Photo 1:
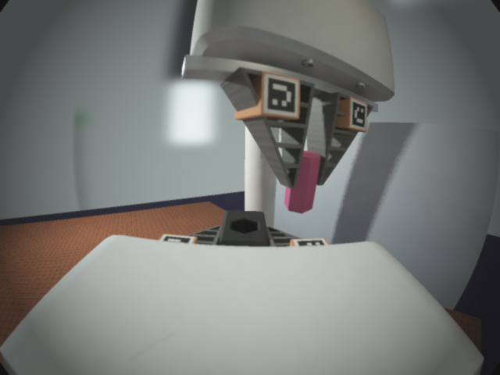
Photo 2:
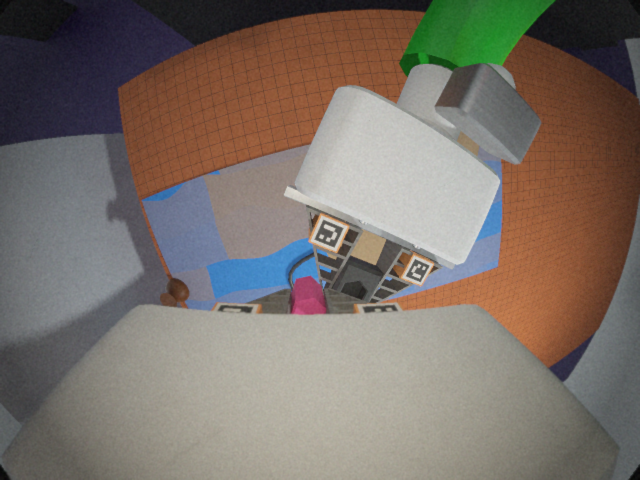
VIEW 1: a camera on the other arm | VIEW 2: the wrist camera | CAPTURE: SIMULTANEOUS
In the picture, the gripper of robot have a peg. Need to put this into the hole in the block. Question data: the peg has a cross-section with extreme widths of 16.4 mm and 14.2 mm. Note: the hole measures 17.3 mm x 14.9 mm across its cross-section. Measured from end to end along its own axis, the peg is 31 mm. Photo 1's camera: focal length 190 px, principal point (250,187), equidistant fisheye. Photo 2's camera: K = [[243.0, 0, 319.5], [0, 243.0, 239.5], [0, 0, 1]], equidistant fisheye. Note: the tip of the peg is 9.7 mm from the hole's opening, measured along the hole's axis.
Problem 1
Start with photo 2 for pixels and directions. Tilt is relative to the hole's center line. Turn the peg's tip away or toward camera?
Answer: toward
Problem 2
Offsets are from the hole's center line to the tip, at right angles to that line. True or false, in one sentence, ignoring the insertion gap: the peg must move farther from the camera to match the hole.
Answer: True, it must move farther from the camera.
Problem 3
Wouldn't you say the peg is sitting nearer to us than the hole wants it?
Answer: Yes
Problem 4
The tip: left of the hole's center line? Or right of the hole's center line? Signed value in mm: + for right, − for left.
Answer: -25
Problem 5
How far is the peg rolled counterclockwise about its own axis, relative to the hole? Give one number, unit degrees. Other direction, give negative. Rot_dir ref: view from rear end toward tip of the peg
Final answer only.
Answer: 5
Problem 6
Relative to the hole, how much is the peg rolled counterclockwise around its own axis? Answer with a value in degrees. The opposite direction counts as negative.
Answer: 5
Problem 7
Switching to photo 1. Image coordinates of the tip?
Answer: (297,207)
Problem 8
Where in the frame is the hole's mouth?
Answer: (244,224)
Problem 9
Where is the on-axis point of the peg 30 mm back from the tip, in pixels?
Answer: (304,154)
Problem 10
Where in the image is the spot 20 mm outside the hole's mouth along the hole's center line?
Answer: (245,190)
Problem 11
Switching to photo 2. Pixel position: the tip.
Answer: (306,288)
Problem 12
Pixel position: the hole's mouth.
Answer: (353,293)
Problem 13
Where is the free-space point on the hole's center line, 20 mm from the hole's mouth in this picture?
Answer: (359,309)
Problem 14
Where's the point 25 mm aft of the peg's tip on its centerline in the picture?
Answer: (308,308)
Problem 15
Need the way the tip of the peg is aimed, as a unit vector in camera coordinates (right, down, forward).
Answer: [-0.08, -0.18, 0.98]
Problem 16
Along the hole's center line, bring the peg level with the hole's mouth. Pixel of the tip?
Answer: (306,281)
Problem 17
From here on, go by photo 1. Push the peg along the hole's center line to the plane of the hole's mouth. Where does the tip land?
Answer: (295,222)
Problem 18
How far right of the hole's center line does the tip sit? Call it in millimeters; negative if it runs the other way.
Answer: 29
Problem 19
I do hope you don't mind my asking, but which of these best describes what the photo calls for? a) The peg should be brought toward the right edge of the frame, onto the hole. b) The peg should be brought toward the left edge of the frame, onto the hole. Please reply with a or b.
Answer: b
